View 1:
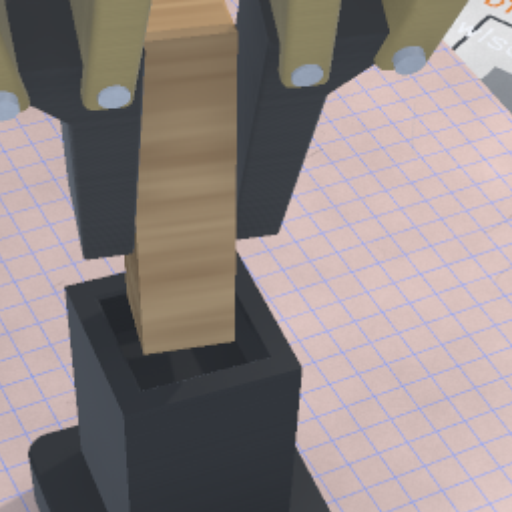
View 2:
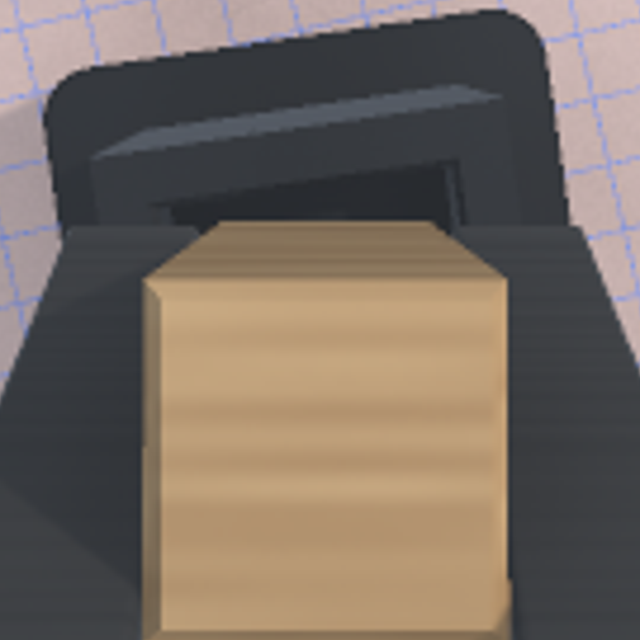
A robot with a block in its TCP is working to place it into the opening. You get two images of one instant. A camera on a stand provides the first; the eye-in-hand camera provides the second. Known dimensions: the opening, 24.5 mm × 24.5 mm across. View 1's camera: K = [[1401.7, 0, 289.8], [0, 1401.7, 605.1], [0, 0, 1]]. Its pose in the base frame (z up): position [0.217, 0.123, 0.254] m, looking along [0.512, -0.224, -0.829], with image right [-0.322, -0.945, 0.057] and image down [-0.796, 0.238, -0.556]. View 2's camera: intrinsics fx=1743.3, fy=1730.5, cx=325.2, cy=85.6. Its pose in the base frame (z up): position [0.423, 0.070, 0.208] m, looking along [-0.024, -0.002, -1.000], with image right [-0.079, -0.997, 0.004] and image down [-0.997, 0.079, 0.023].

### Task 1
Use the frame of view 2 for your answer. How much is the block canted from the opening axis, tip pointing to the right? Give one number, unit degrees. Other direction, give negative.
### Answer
0
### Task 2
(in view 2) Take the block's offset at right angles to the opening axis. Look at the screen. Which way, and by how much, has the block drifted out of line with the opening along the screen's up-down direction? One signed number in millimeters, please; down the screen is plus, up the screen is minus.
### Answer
-0.9 mm
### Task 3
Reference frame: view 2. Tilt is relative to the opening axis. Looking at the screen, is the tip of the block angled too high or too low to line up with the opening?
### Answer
Too low
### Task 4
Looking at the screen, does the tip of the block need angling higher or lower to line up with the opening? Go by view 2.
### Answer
Higher
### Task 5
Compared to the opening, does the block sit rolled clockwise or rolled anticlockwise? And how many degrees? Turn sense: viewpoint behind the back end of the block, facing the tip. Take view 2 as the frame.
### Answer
Clockwise, 8°
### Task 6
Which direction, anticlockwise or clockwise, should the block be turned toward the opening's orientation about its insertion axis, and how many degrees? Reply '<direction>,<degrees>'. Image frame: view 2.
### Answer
anticlockwise,8
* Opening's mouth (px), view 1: (181, 326)
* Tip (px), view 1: (180, 320)
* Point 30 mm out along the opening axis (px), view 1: (180, 198)
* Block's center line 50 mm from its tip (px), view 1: (172, 80)
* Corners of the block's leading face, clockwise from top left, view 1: (132, 299), (211, 289), (228, 342), (147, 354)
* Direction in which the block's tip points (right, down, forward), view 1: [-0.04, 0.60, 0.80]
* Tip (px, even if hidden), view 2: (325, 324)
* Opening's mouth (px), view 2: (326, 333)
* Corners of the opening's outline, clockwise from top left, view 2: (158, 209), (451, 166), (494, 456), (201, 499)
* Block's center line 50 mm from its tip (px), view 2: (325, 419)
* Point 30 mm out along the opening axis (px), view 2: (328, 408)
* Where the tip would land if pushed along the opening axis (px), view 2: (325, 322)
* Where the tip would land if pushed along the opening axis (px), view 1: (180, 323)
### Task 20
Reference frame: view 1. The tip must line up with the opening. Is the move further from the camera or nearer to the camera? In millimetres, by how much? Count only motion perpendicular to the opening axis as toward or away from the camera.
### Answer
Nearer, 0.8 mm
